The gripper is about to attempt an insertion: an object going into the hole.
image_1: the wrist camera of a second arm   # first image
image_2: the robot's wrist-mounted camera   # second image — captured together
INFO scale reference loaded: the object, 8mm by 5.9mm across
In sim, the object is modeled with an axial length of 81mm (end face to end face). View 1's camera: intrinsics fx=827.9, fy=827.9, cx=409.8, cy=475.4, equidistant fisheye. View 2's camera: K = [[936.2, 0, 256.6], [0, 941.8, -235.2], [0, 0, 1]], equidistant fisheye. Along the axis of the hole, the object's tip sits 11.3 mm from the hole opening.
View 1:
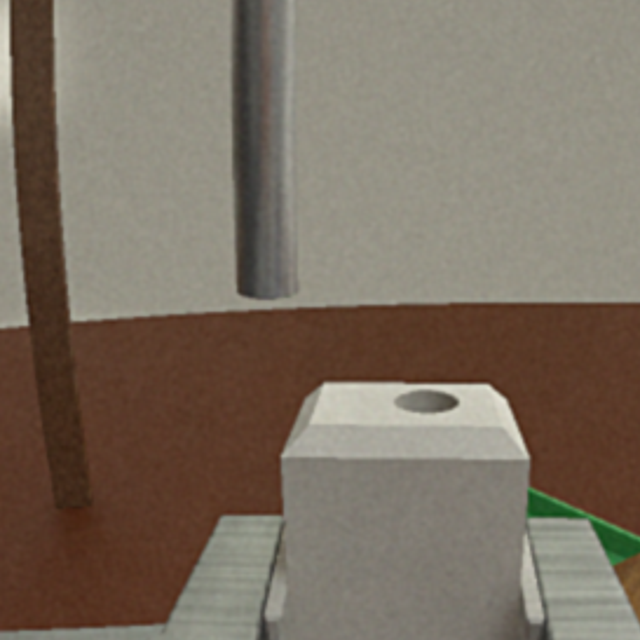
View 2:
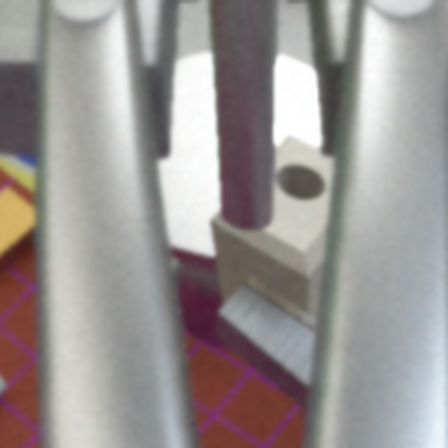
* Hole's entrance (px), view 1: [426, 400]
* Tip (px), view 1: [267, 291]
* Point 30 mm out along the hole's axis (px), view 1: [430, 96]
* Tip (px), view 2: [246, 213]
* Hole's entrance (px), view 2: [300, 181]
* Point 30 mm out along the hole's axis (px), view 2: [296, 60]
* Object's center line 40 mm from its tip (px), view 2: [243, 32]
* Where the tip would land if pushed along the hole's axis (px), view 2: [251, 252]
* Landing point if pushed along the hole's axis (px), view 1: [271, 403]
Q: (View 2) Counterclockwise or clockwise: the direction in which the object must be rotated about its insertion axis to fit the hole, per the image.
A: clockwise
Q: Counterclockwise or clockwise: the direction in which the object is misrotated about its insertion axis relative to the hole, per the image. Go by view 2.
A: counterclockwise
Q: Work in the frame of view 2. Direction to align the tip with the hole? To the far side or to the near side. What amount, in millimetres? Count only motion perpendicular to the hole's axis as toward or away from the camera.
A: Far side, 13 mm
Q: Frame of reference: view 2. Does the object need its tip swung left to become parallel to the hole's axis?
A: No
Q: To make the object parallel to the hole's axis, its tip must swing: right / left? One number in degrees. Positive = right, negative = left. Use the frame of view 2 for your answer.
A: 3
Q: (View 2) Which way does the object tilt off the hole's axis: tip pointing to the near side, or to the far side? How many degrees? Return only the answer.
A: Far side, 2°
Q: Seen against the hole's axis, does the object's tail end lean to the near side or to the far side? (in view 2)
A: Near side
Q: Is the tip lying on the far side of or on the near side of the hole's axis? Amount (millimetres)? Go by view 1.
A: 0 mm
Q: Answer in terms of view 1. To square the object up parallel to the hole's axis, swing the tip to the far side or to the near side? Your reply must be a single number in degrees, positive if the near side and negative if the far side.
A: 3
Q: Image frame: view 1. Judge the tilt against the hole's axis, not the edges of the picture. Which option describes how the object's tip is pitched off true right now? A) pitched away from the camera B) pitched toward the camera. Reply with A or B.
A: A
